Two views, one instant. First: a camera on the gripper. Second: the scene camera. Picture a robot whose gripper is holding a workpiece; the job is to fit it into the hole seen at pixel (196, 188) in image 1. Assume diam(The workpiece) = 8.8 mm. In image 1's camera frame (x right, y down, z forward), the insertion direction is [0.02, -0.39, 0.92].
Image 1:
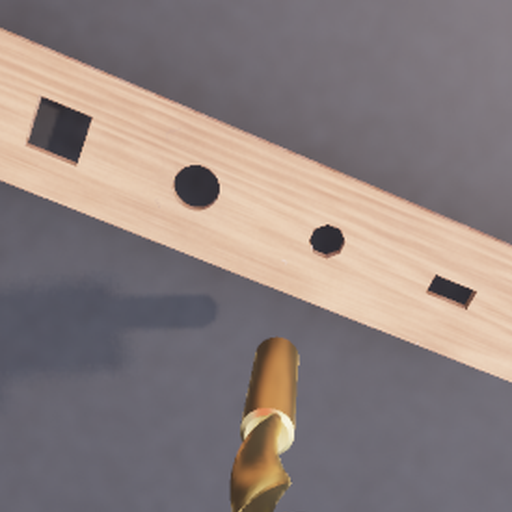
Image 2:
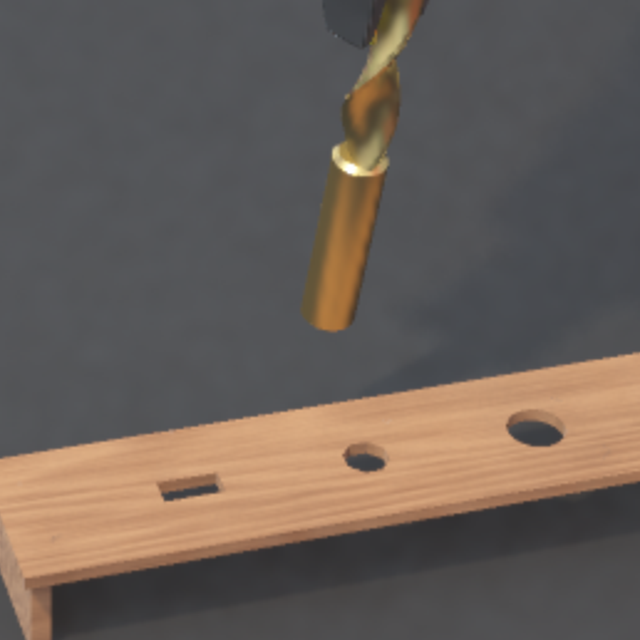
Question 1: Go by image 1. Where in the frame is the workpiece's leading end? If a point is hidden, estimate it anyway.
(277, 355)
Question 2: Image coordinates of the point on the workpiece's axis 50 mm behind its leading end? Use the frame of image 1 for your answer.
(259, 494)
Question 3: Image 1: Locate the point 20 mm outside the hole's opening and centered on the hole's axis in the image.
(182, 221)
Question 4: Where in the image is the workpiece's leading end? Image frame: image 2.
(326, 316)
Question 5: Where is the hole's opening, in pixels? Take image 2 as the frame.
(536, 428)
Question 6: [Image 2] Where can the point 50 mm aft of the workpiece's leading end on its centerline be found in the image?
(379, 65)
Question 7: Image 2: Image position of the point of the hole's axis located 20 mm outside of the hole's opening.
(548, 326)
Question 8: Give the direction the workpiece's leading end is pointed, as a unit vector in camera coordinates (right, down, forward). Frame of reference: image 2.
[-0.12, 0.79, 0.60]
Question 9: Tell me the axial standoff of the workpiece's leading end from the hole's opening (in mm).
10.3 mm
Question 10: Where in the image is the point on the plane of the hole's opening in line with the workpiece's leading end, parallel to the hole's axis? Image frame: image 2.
(323, 367)
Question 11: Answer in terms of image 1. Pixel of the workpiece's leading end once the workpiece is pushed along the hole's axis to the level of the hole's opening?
(277, 332)
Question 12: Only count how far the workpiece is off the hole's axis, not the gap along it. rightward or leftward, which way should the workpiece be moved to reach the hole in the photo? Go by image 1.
leftward
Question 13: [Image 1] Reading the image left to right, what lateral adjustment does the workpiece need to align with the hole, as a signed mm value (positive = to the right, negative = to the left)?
-21.5 mm
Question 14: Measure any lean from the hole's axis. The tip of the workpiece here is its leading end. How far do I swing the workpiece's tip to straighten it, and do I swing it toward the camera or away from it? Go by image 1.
6°, toward the camera
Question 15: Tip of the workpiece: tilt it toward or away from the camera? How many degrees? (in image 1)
Toward, 6°
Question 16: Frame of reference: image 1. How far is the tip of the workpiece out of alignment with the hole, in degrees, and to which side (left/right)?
3 degrees, right
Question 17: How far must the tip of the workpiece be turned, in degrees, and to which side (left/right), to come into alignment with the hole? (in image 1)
3 degrees, left
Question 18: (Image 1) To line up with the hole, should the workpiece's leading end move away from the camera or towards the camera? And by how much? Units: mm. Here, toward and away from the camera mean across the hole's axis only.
Towards, 28.8 mm
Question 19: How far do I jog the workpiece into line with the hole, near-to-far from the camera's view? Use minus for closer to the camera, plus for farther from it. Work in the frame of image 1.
-28.8 mm
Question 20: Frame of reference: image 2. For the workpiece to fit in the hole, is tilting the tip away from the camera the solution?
No
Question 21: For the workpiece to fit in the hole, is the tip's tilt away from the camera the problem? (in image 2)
Yes
